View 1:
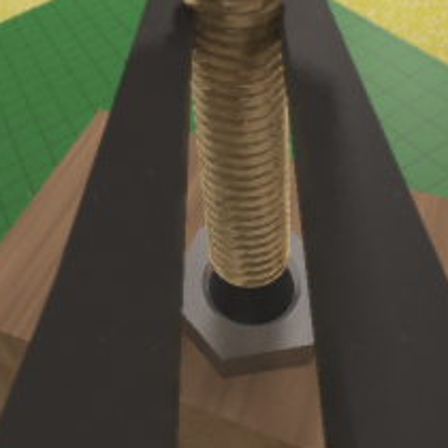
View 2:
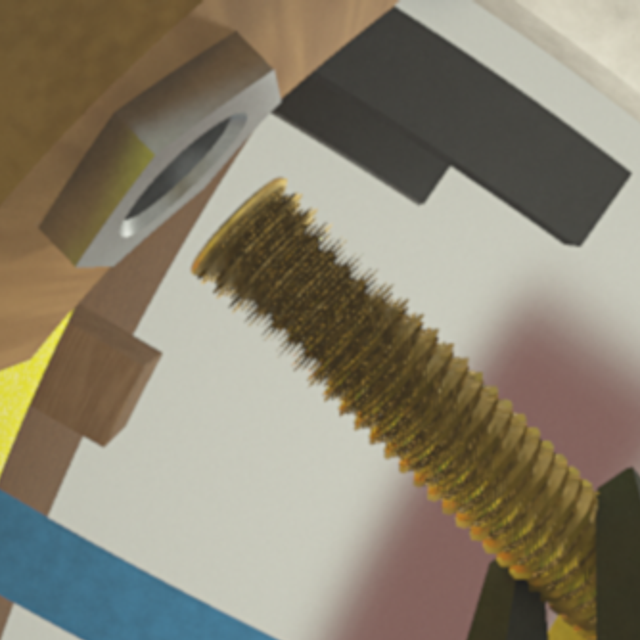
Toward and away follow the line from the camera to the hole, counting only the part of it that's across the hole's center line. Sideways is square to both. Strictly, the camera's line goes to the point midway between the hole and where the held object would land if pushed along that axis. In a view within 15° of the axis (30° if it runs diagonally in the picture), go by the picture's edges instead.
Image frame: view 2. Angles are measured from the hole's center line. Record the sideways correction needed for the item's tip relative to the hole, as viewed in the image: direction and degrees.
Right, 2°

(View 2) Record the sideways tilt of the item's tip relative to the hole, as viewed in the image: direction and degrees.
Left, 2°
